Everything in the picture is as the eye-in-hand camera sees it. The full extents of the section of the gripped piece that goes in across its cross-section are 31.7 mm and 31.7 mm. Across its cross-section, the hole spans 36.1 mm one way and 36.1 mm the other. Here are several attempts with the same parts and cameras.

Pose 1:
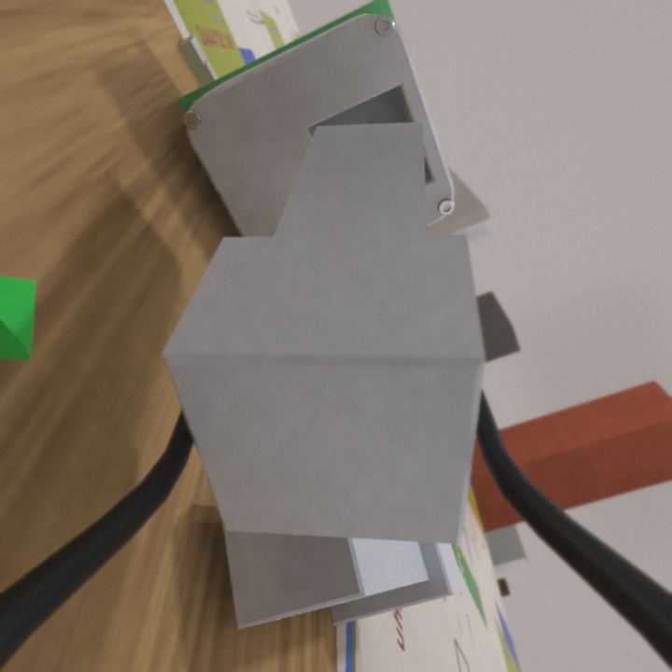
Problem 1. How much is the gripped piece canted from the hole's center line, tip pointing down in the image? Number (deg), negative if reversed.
-9
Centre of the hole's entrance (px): [371, 154]

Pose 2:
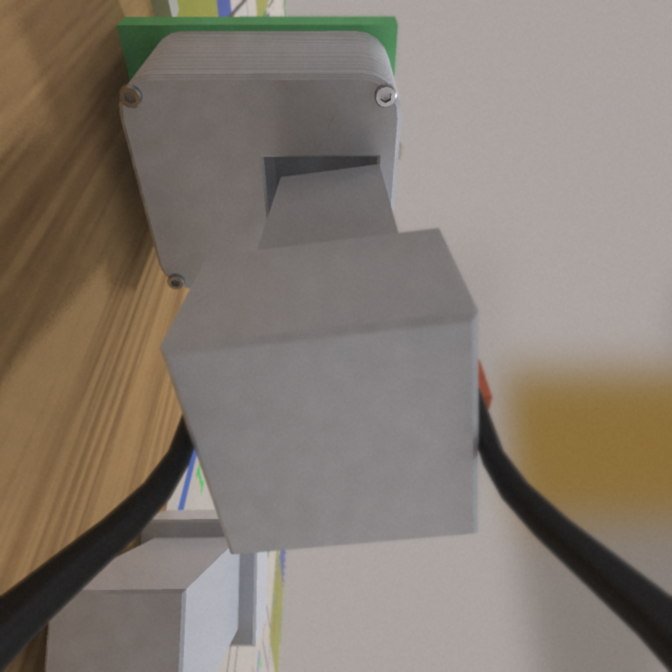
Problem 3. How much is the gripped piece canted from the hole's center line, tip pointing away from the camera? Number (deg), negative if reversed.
12
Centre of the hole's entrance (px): [321, 208]

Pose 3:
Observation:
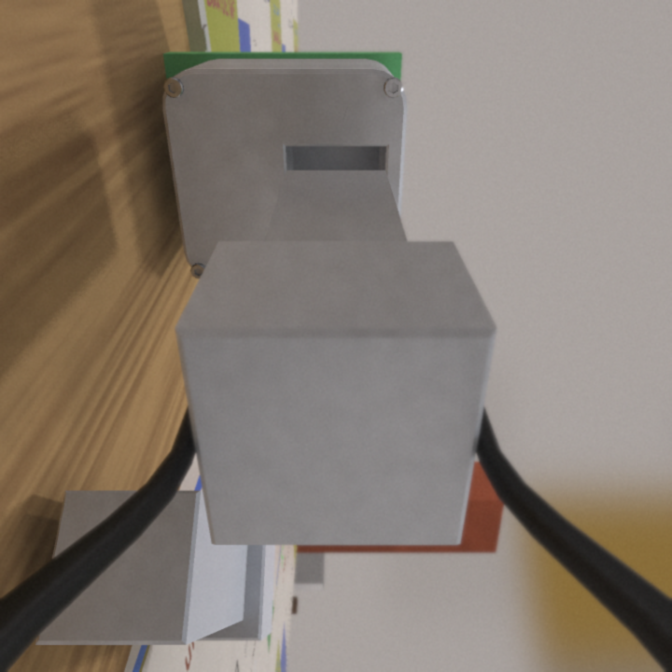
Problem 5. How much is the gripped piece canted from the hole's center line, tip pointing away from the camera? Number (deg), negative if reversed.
0
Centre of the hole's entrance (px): [336, 196]

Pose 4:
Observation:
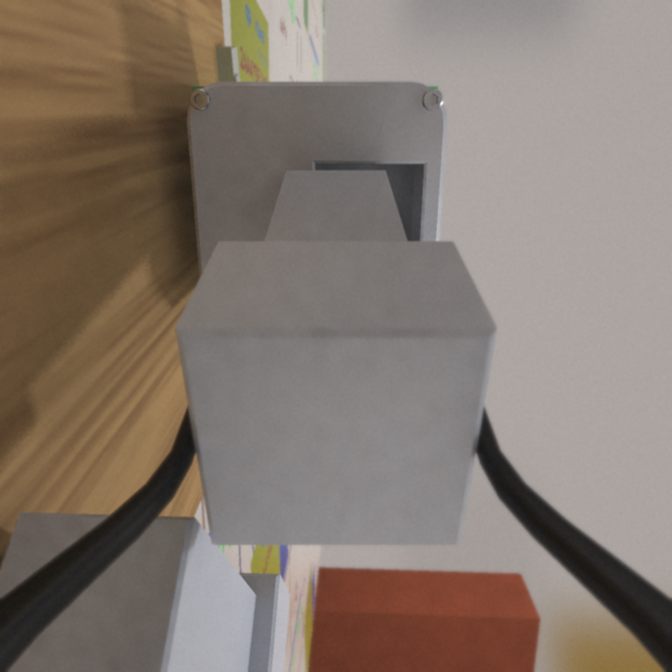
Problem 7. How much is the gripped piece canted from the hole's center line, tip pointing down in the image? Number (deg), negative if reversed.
-11
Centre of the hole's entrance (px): [368, 219]
